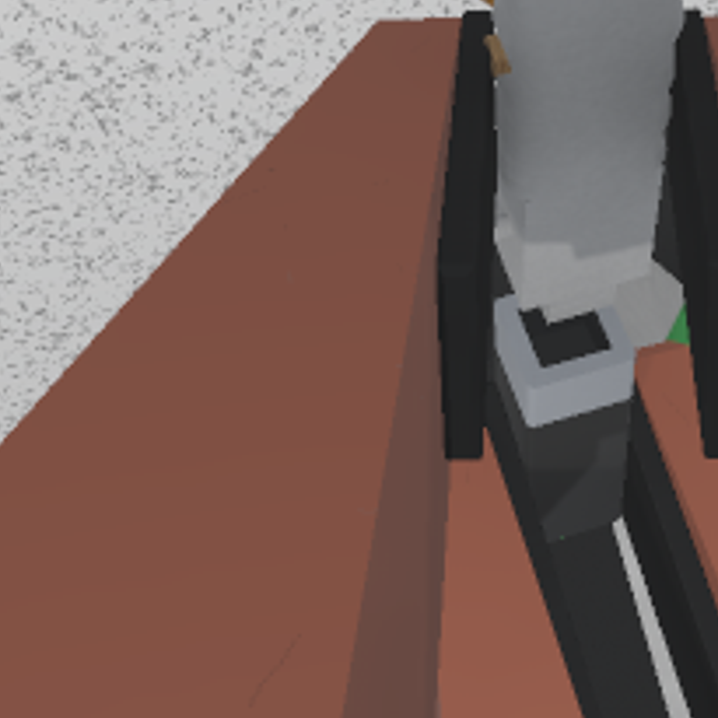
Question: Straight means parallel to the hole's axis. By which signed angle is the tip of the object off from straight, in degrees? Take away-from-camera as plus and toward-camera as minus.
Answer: +6°
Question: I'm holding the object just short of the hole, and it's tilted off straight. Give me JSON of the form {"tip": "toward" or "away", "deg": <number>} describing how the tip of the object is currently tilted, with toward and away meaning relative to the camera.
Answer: {"tip": "away", "deg": 6}
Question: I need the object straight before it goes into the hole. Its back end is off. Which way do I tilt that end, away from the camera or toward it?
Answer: Away from the camera.
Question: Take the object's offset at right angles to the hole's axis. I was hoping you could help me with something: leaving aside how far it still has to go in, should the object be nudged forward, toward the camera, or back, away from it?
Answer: forward
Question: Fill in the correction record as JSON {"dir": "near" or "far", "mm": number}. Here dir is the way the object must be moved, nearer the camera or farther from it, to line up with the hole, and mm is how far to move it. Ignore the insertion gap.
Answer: {"dir": "near", "mm": 4.1}
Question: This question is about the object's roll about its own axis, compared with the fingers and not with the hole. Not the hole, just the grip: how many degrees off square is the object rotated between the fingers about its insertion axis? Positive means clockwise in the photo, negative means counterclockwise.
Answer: -19°
